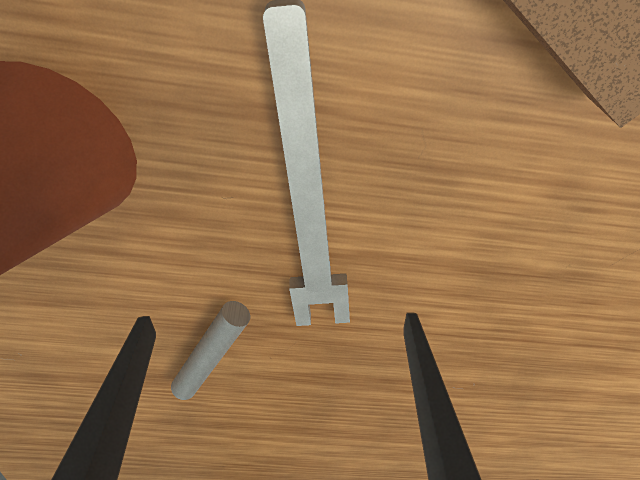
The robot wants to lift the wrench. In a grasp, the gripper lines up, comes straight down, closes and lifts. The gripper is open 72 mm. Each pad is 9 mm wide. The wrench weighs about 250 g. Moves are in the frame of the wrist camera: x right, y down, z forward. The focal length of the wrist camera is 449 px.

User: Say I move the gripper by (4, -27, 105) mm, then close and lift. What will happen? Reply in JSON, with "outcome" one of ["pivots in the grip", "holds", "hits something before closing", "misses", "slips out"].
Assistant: {"outcome": "misses"}

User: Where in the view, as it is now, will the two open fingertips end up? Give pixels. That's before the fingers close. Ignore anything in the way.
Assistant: (235, 234) and (373, 232)

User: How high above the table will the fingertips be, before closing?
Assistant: 13 mm

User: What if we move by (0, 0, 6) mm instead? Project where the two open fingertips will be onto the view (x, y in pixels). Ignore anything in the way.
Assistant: (160, 320) and (400, 317)

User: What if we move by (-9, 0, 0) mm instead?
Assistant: (121, 324) and (374, 320)

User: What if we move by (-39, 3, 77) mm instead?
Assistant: (129, 298) and (287, 296)

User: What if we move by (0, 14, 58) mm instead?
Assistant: (205, 332) and (378, 330)
